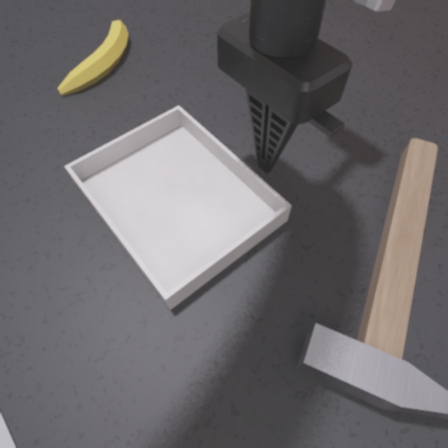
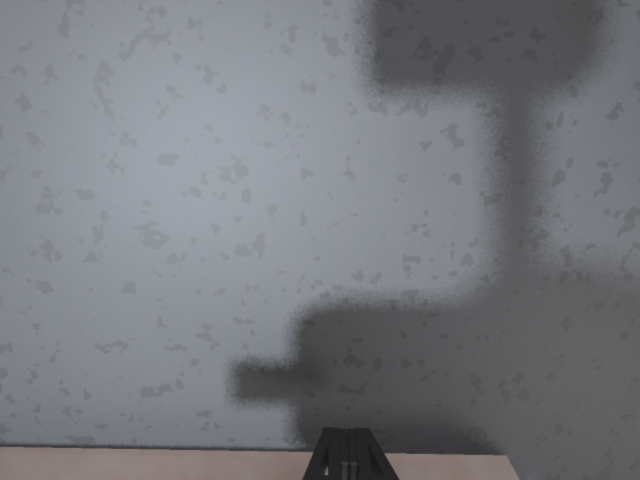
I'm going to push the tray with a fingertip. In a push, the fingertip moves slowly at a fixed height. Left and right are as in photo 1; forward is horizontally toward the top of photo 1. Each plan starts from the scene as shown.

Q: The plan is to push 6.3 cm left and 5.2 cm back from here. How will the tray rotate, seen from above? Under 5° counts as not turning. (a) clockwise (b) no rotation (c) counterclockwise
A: a

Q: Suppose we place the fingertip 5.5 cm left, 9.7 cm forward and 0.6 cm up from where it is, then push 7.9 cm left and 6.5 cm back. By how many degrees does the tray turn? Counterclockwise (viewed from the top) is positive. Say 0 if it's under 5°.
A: 24

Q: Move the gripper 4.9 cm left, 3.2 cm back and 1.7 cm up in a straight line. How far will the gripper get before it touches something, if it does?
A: About 1.6 cm

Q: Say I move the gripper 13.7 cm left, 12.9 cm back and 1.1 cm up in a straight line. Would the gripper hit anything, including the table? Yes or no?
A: Yes

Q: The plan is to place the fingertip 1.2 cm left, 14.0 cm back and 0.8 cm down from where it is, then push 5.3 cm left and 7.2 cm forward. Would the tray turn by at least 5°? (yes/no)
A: no

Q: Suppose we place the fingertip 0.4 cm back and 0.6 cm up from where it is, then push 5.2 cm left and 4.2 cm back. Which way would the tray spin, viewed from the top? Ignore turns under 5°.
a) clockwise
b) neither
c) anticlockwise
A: a

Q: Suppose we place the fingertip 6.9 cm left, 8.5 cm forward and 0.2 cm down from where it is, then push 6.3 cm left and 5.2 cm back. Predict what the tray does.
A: It slides, and turns counterclockwise by about 25° (seen from above).

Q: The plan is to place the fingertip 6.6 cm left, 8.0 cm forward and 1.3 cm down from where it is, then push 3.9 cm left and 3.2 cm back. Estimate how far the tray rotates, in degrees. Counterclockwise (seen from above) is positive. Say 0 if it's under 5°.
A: 12

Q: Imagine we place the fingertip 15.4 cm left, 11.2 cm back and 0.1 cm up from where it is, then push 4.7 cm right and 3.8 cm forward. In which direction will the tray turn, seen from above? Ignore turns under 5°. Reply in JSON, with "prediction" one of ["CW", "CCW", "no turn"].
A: {"prediction": "CCW"}

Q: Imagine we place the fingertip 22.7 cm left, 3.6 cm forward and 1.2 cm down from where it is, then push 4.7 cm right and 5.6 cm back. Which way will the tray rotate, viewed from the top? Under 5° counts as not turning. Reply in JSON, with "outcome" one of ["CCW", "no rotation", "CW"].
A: {"outcome": "CCW"}
